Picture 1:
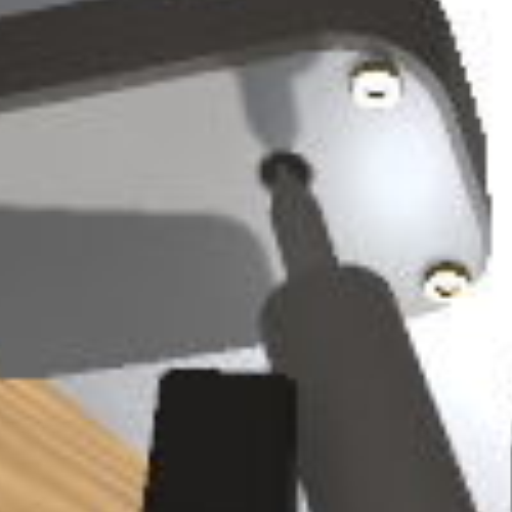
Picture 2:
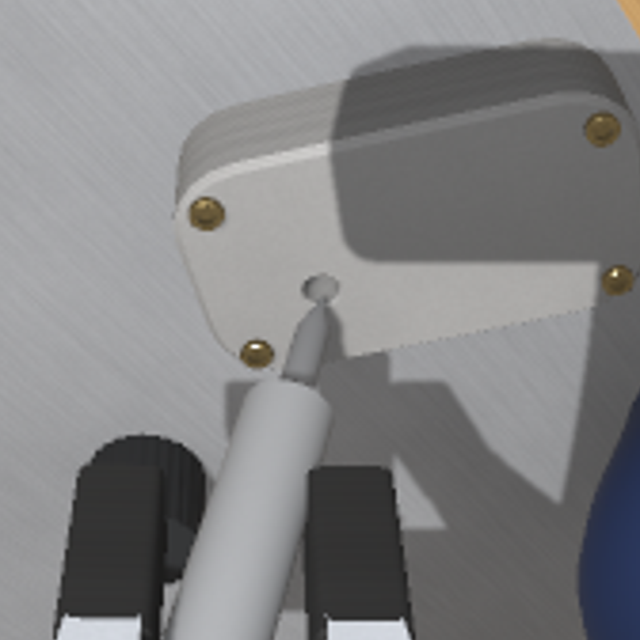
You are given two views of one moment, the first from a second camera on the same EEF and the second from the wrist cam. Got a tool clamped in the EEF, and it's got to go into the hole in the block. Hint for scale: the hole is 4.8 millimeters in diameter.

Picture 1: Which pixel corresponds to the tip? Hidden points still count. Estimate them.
(281, 167)
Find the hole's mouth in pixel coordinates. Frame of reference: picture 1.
(284, 174)
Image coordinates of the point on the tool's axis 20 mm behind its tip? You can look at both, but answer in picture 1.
(325, 309)
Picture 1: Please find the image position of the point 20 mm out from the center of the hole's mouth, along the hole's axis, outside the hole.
(269, 329)
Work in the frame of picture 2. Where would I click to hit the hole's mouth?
(321, 291)
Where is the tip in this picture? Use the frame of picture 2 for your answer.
(322, 298)
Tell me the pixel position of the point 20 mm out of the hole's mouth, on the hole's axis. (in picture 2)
(329, 397)
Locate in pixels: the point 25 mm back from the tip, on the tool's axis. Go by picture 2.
(280, 437)
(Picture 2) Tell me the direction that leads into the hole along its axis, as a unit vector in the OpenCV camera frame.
[0.01, -0.63, 0.77]
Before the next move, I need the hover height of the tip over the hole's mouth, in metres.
0.0002
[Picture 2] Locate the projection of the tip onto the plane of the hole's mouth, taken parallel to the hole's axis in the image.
(322, 297)
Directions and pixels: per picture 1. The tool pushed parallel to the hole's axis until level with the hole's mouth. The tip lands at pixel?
(281, 165)
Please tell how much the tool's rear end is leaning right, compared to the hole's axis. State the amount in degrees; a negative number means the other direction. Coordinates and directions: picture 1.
14
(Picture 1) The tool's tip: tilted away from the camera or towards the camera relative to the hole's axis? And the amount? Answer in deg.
5 degrees away
